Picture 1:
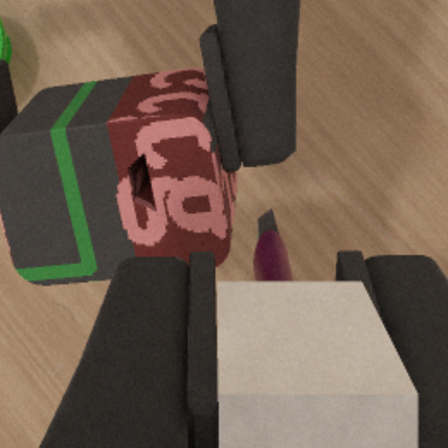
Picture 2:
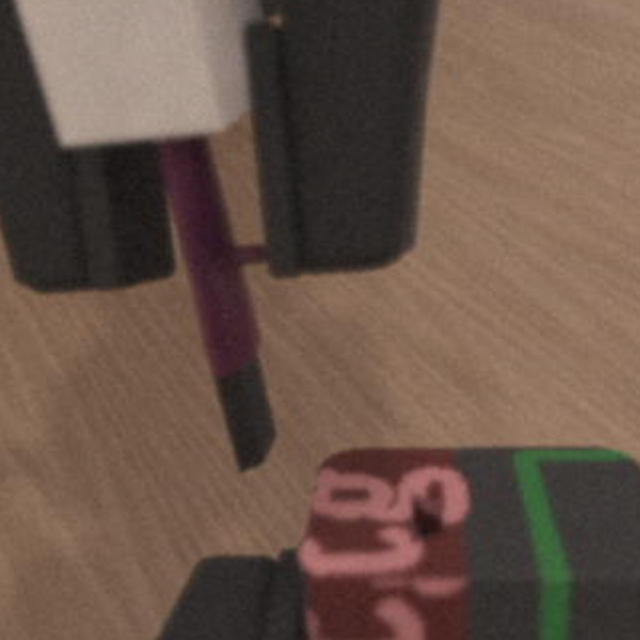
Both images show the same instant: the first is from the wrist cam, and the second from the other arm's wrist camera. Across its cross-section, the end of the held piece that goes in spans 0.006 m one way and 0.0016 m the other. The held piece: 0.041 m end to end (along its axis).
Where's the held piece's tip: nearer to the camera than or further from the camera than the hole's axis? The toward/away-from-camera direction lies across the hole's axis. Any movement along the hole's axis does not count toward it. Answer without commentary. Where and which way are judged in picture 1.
Further
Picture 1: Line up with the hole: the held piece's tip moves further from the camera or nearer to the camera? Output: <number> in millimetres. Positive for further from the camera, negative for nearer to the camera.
-1.7
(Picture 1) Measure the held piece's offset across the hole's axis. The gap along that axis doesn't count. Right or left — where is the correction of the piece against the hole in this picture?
Left
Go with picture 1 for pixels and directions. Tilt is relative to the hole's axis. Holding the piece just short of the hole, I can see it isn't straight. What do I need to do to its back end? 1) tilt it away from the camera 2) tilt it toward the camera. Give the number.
1
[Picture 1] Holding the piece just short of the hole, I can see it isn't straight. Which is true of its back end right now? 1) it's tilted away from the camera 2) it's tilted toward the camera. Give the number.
2
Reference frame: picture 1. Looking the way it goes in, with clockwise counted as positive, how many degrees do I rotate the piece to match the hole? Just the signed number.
-8
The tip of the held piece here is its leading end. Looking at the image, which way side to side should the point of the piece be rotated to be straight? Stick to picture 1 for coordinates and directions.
Right
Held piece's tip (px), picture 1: (264, 234)
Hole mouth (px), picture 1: (140, 184)
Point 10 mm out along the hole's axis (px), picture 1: (123, 231)
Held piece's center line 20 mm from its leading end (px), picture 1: (281, 316)
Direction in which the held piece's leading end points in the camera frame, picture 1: [0.03, -0.06, 1.00]
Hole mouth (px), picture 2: (427, 515)
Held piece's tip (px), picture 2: (261, 450)
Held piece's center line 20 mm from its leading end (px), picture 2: (200, 209)
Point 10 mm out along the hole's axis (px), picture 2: (425, 383)
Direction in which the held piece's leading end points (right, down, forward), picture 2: [0.13, 0.88, 0.45]
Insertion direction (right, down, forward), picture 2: [0.02, 0.96, 0.27]
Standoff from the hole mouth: 2.2 mm
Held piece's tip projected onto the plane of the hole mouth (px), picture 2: (262, 476)
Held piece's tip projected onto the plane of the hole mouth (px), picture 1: (265, 224)
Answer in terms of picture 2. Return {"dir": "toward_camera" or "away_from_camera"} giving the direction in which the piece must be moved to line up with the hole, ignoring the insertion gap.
{"dir": "toward_camera"}
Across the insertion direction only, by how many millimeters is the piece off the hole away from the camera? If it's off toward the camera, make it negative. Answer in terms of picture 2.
+7.6 mm
